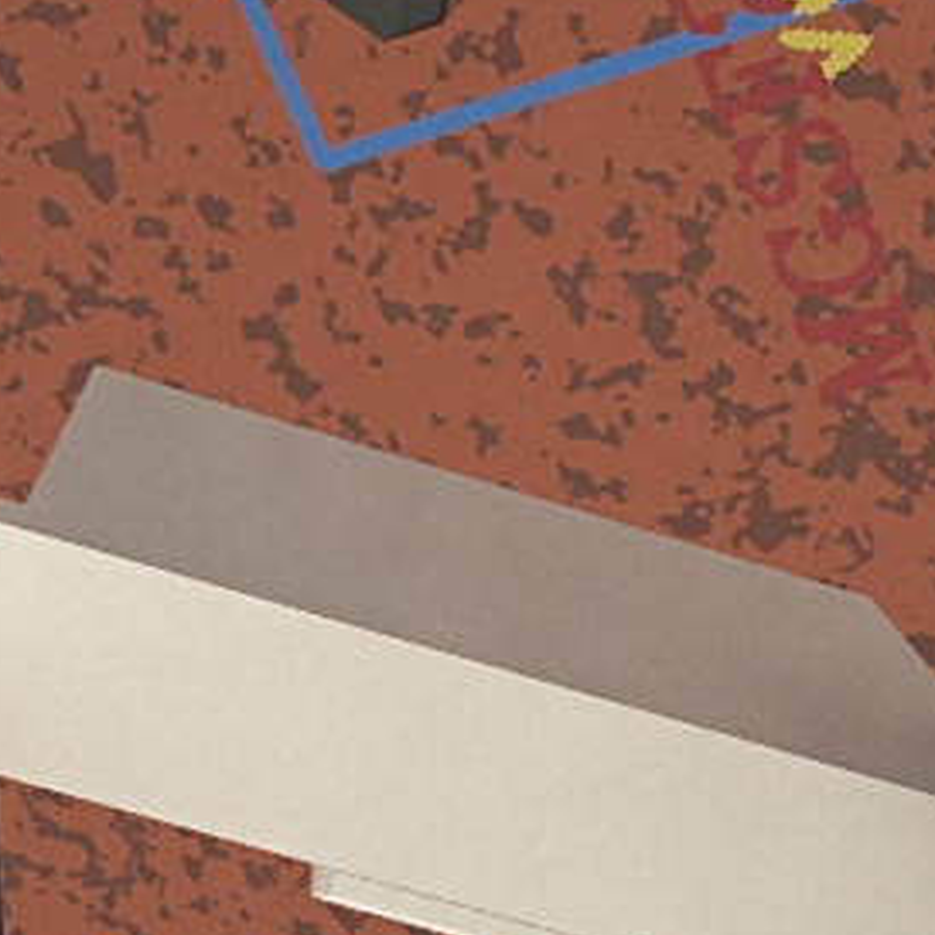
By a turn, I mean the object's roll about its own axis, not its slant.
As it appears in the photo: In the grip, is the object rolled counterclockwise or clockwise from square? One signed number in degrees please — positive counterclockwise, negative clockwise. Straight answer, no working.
-18
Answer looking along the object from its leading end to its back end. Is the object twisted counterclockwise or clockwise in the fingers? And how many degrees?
18 degrees counterclockwise
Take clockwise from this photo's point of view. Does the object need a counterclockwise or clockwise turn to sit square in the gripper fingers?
Counterclockwise
